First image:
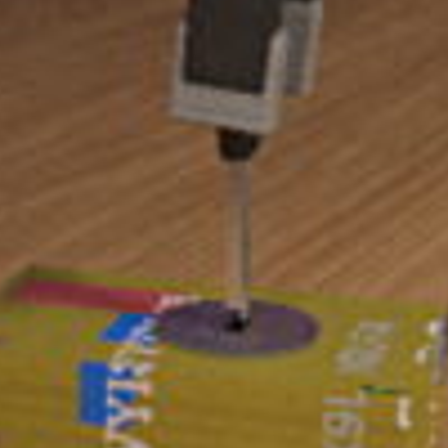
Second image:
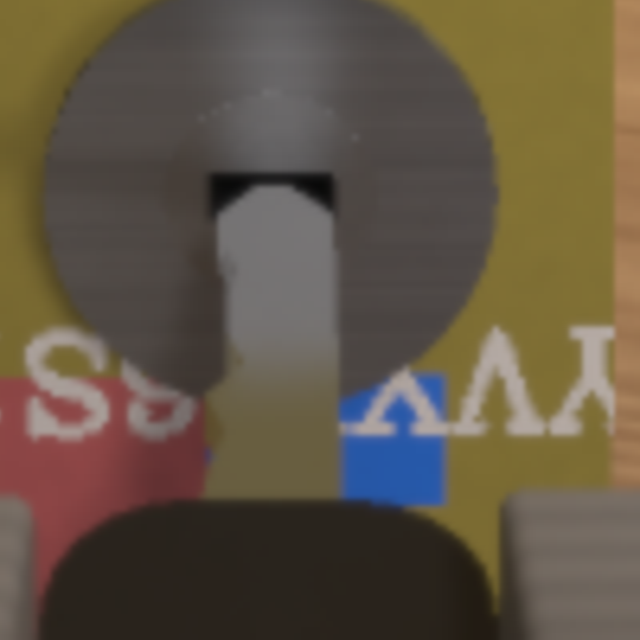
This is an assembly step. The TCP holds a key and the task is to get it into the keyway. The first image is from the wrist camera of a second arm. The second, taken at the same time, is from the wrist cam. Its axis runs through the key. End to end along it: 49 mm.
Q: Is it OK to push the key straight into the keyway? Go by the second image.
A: Yes. It's lined up and straight, so push it straight in.
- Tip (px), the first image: (237, 319)
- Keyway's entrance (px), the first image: (237, 325)
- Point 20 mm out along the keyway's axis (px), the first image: (241, 211)
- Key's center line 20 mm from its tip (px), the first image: (240, 204)
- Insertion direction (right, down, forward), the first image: [-0.02, 0.95, 0.32]
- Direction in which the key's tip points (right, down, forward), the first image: [-0.02, 0.95, 0.31]
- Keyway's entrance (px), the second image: (270, 196)
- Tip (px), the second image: (272, 206)
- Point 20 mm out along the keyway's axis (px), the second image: (272, 404)
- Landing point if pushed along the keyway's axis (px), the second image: (272, 196)
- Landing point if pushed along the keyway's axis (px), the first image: (237, 325)
